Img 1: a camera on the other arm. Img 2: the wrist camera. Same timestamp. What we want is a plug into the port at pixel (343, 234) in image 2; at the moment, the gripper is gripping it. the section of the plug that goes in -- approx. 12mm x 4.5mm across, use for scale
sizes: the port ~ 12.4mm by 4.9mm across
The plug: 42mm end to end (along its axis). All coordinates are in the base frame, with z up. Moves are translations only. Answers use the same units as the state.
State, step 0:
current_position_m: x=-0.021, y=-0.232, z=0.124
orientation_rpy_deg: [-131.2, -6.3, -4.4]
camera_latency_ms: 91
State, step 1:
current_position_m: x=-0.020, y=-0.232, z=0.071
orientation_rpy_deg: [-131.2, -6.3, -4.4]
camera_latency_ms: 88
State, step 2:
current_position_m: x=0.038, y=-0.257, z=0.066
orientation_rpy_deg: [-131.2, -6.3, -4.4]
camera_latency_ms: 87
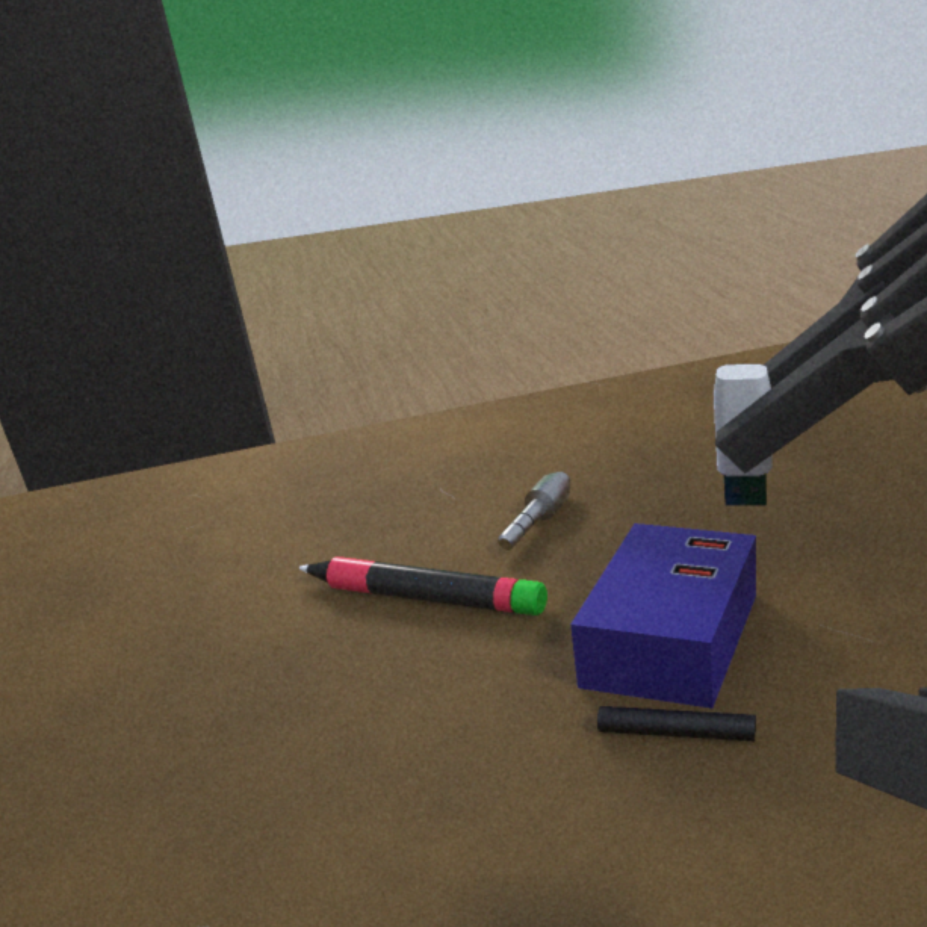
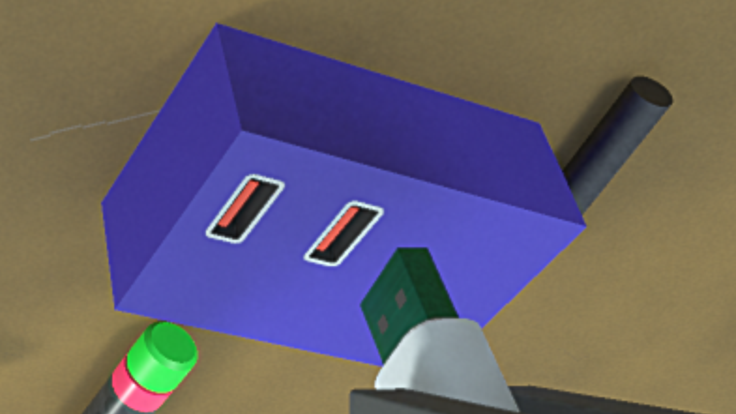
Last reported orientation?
[-131.2, -6.3, -4.4]
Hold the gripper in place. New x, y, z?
x=0.038, y=-0.257, z=0.066
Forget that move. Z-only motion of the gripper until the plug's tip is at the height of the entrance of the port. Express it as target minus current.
x=0.000, y=0.000, z=-0.021
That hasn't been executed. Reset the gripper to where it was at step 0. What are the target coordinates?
x=-0.021, y=-0.232, z=0.124
